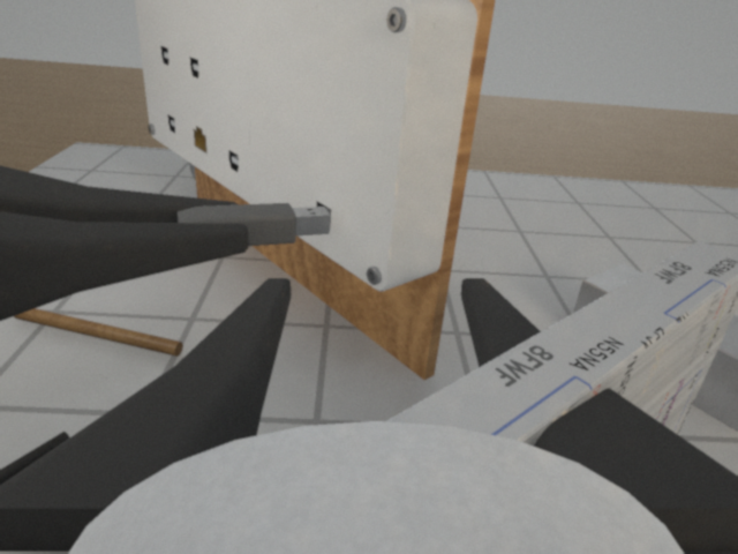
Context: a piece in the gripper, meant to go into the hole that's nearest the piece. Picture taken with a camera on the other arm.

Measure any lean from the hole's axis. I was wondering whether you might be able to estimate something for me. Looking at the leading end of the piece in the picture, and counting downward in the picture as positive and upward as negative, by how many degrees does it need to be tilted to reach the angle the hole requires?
-10°
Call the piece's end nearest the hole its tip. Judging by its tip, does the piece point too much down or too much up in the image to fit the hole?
down
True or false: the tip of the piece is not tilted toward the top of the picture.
True
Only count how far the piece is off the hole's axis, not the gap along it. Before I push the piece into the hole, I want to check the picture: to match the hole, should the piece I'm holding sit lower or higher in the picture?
higher
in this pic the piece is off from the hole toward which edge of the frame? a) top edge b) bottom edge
b
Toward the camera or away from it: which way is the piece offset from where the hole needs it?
Toward
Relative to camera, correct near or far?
Far
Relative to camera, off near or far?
Near
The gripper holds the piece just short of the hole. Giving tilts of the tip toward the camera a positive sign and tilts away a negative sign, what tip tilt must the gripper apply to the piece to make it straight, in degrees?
-18°
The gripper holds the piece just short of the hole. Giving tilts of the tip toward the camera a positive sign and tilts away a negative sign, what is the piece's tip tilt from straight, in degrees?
+18°
